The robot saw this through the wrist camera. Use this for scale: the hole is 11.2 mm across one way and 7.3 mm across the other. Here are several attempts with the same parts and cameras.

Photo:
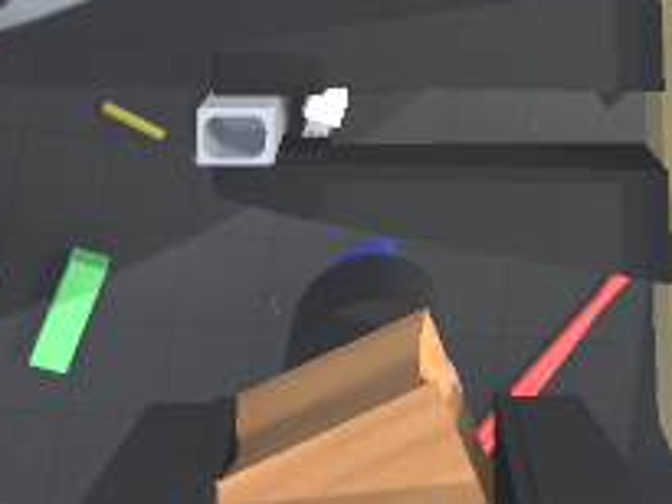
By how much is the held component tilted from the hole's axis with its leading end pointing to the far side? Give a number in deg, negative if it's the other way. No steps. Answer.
0
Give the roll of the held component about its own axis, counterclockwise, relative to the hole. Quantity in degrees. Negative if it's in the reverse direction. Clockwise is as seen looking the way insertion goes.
+23
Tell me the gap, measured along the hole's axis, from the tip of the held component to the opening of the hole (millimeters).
20.6 mm

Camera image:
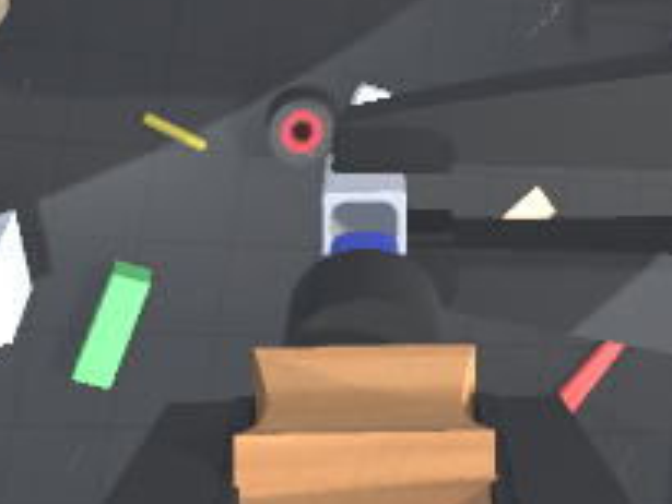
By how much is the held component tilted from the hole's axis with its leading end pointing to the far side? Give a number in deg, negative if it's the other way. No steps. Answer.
0
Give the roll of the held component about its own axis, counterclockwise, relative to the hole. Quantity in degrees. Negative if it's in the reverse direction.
0
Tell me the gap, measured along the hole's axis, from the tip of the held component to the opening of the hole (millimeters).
8.8 mm

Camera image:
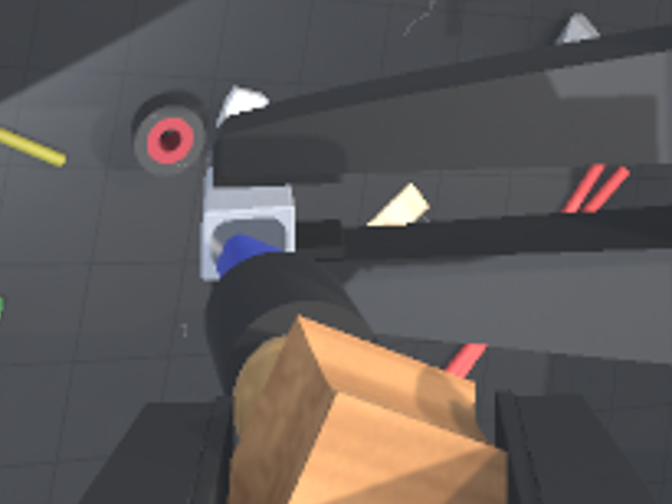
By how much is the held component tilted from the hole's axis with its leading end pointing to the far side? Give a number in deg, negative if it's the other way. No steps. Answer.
-1
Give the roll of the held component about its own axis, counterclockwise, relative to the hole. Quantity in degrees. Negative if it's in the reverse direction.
-28
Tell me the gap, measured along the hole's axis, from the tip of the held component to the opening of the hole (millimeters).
1.0 mm

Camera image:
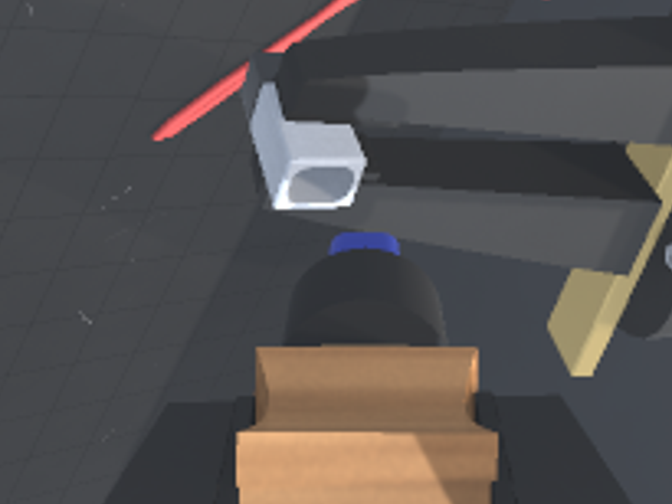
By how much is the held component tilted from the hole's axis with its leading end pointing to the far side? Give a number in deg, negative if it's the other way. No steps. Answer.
+31
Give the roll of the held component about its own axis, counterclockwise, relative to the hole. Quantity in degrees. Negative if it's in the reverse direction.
+12
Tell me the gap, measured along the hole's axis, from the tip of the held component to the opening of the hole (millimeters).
12.0 mm

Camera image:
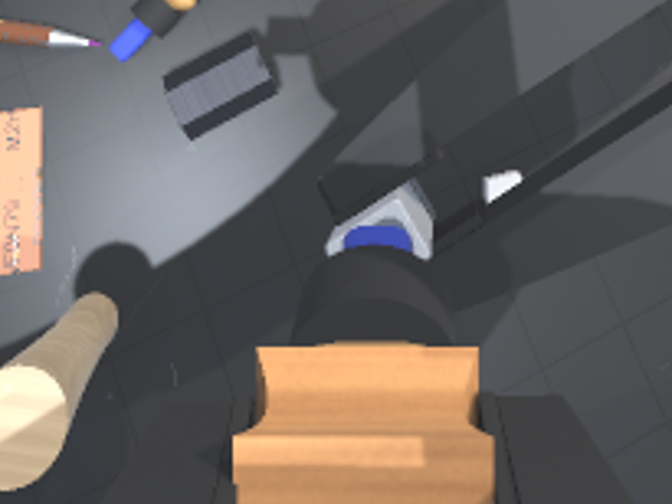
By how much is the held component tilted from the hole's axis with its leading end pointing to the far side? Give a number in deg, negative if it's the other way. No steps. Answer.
-9
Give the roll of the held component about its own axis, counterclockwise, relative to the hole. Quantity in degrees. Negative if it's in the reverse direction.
-32
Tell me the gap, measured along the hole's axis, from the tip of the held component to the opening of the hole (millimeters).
2.1 mm
